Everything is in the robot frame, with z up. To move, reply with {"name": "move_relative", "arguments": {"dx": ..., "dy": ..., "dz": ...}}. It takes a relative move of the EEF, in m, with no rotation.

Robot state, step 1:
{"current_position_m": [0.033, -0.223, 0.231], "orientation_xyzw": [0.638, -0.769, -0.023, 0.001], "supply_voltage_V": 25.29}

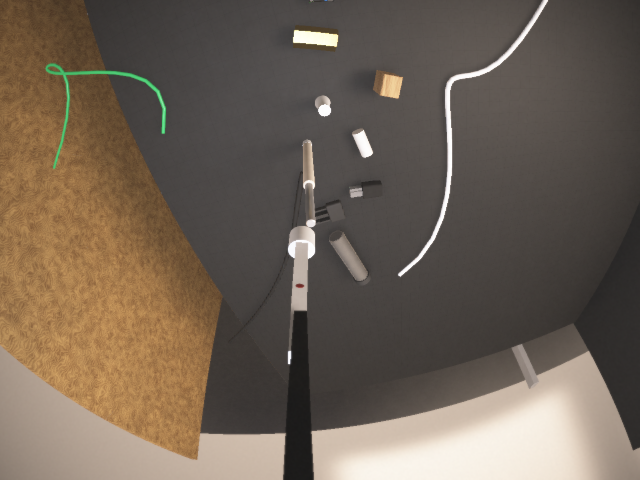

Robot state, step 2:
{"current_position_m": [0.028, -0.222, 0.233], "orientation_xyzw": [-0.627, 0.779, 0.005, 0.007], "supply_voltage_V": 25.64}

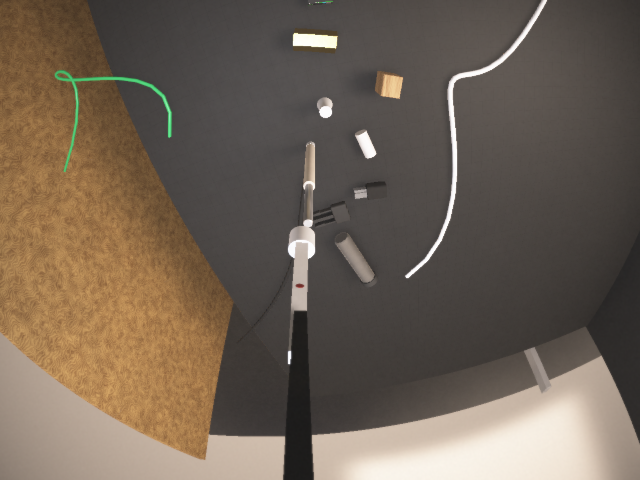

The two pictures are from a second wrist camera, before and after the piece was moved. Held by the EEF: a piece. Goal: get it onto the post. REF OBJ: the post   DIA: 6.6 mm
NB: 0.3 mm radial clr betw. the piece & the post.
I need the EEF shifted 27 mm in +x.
{"name": "move_relative", "arguments": {"dx": 0.027, "dy": 0.000, "dz": 0.000}}

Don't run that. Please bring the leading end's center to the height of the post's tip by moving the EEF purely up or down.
{"name": "move_relative", "arguments": {"dx": 0.000, "dy": 0.000, "dz": -0.011}}
